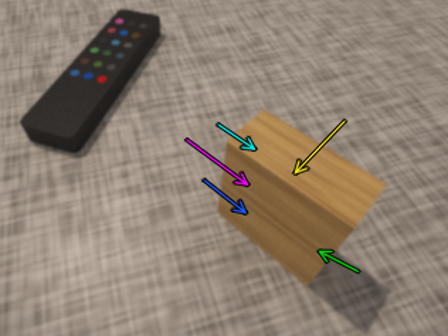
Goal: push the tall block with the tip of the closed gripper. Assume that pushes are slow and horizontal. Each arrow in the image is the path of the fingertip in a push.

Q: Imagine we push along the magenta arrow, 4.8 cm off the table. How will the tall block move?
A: It slides, and turns counterclockwise by about 5° (seen from above).
